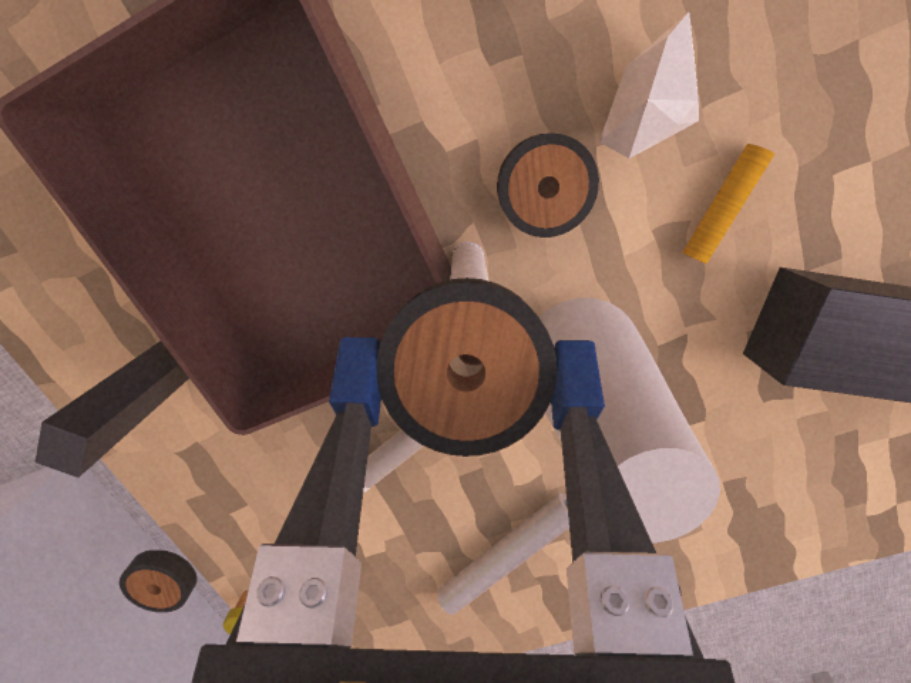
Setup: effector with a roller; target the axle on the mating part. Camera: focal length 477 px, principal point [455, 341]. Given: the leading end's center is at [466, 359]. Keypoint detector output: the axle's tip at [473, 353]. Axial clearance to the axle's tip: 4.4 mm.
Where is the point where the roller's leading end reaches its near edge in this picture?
[462, 277]

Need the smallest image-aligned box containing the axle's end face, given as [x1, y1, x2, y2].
[461, 341, 486, 364]

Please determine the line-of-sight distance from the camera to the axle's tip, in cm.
13.8 cm

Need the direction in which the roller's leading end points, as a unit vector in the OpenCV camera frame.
[0.03, -0.22, 0.97]

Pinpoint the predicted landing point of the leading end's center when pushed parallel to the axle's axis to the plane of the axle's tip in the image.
[466, 352]

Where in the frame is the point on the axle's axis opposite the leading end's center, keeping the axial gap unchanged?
[474, 359]

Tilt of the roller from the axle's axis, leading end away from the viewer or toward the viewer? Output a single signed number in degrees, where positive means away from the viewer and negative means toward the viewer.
10

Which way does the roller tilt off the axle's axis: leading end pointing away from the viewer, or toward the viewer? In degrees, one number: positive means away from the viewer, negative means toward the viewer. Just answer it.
10

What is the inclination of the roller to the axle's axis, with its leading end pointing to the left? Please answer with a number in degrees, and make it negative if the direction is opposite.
0
